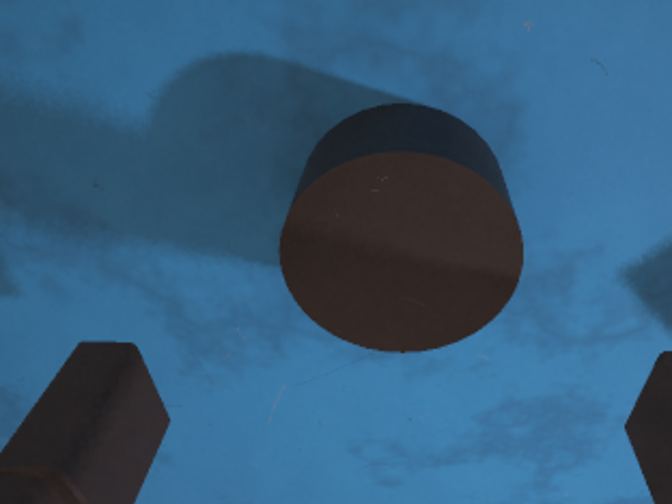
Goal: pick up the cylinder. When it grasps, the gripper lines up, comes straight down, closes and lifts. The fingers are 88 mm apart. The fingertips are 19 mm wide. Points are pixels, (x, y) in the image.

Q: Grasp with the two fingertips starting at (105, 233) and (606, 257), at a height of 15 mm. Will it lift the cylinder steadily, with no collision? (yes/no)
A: yes
